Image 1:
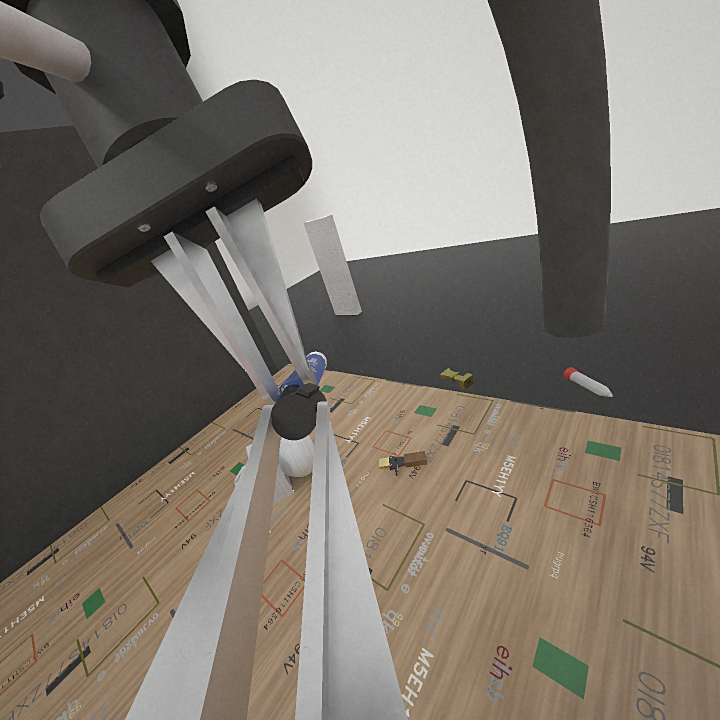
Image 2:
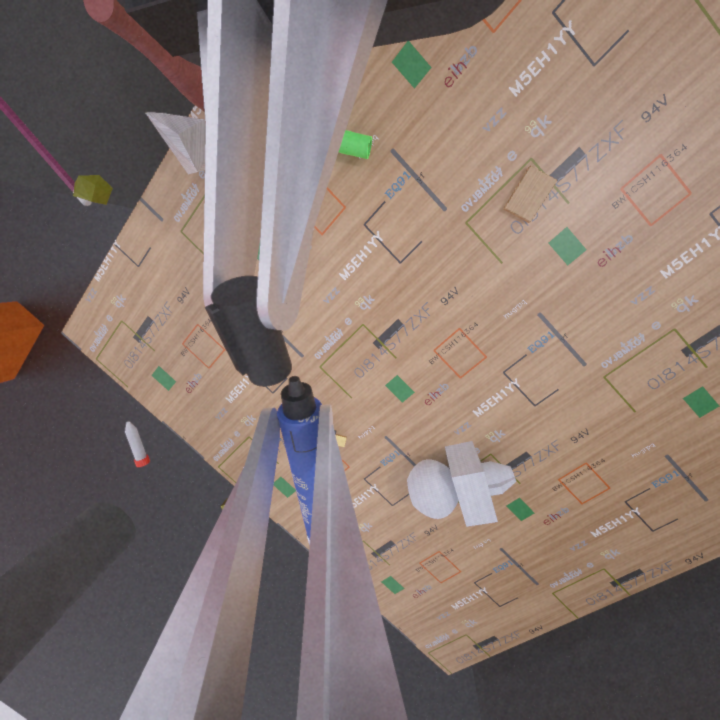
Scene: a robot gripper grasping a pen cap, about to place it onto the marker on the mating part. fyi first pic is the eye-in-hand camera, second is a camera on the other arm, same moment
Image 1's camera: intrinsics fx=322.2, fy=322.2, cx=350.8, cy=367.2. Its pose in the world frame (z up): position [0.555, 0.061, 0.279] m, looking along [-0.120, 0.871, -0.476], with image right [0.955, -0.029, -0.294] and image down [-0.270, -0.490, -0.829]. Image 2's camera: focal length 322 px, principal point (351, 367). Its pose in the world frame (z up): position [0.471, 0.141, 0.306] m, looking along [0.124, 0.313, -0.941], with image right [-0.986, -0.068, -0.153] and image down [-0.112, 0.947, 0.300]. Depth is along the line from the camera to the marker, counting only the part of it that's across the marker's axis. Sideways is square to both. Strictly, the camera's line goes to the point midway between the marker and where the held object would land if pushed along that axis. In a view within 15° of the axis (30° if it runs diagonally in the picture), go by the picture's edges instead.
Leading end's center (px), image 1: (309, 404)
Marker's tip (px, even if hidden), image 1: (289, 405)
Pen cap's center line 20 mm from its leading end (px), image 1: (301, 411)
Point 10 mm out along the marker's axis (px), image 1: (284, 412)
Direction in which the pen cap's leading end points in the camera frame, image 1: [0.03, -0.02, 1.00]
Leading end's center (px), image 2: (270, 370)
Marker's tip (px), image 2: (293, 378)
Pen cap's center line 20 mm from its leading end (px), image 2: (253, 327)
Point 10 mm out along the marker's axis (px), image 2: (289, 355)
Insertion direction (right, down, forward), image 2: [0.05, 0.81, 0.58]
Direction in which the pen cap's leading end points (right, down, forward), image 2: [0.09, 0.70, 0.71]
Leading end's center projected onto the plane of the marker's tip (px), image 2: (271, 373)
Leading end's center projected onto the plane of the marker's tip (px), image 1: (309, 403)
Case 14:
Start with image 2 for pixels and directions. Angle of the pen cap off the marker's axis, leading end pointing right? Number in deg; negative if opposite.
5
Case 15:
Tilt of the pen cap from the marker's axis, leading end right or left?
Right
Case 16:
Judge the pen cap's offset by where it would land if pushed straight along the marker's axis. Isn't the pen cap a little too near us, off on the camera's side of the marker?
No
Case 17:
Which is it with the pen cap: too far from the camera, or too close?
Too far from the camera, 6.0 mm.
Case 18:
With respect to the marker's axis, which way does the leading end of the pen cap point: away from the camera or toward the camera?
Away
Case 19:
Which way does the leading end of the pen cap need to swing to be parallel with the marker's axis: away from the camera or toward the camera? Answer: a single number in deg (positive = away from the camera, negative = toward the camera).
-9
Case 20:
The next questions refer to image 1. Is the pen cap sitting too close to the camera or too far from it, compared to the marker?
Too close
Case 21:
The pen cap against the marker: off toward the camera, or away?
toward the camera
